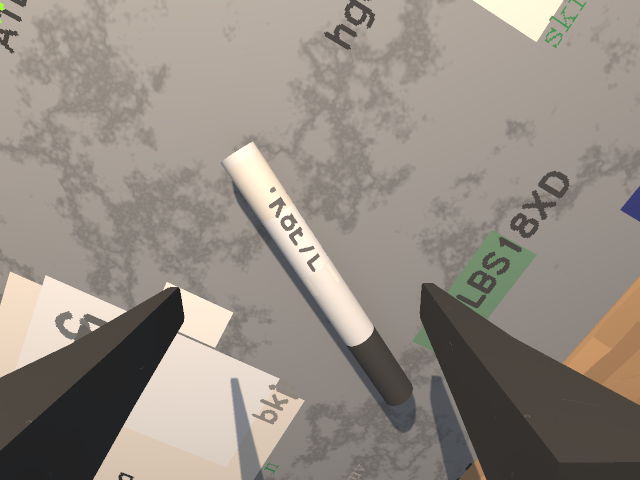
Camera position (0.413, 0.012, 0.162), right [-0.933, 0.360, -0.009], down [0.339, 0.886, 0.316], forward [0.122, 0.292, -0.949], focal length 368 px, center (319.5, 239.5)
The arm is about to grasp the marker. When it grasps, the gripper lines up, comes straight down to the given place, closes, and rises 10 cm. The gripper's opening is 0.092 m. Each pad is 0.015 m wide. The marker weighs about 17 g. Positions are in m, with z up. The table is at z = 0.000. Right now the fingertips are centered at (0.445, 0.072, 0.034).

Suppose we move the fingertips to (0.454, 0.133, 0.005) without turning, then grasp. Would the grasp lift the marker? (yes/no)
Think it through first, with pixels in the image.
Open fingertips: (243, 380) and (423, 378)
Their height above the table: 0.005 m
Way in: clear.
The fingers overlap it by 0.011 m from their tips.
Width at the pads: 0.021 m
Once gripped, the pads press on it head-on.
Weight: about 17 g
Center of mass: (326, 286), 0.063 m horizontally from the middle of where it's gripped
The pads can hold that.
Answer: yes
